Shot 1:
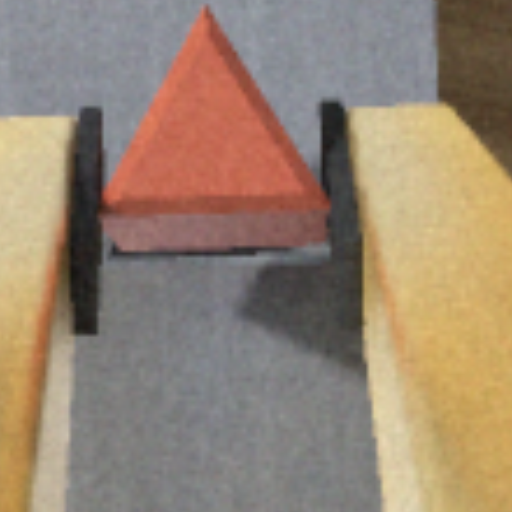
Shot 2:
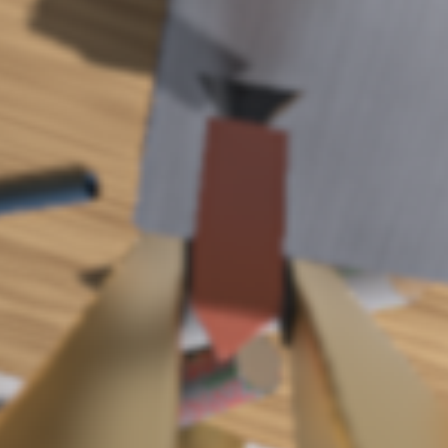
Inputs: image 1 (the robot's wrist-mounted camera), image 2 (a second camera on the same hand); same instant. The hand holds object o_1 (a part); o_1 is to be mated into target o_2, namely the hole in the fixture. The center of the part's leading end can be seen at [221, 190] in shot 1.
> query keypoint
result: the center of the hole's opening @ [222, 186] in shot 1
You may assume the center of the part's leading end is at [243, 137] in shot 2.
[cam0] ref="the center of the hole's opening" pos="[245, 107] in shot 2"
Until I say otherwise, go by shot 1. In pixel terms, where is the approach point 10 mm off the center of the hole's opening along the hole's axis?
[219, 174]

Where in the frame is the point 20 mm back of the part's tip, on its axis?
[215, 165]

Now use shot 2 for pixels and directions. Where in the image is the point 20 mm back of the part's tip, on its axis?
[236, 236]

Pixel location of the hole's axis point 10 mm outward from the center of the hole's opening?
[242, 151]

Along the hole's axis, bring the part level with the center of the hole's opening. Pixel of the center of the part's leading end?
[246, 103]

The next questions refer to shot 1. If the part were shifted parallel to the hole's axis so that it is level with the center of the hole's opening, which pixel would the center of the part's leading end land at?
[223, 198]

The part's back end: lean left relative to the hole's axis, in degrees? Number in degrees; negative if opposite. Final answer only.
0.0

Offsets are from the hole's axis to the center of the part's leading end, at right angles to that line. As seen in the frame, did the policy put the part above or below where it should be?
Below

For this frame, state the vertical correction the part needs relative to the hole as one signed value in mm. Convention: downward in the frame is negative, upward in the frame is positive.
+0.7 mm
